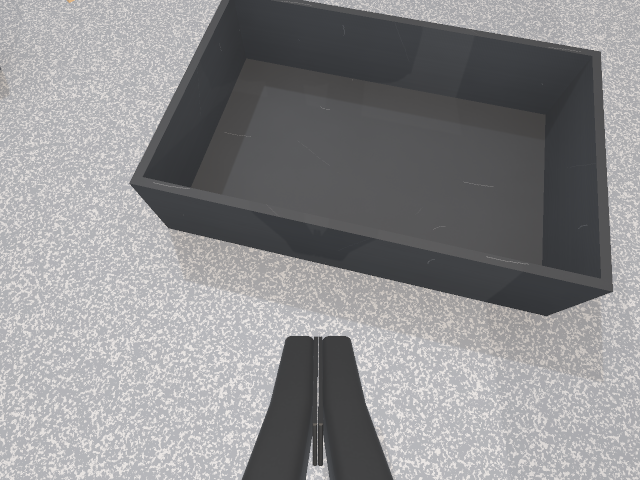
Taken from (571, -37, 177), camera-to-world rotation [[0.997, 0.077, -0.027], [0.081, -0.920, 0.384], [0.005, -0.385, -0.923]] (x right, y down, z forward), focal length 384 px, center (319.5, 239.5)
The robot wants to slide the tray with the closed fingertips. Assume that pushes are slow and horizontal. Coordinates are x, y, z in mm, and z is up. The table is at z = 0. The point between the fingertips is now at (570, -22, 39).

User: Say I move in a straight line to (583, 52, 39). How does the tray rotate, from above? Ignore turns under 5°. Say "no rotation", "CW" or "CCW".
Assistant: no rotation

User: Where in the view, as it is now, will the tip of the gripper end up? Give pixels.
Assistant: (363, 173)

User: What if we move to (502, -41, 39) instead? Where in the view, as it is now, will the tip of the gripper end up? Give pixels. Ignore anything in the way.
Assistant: (106, 394)

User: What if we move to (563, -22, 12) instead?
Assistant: (301, 359)
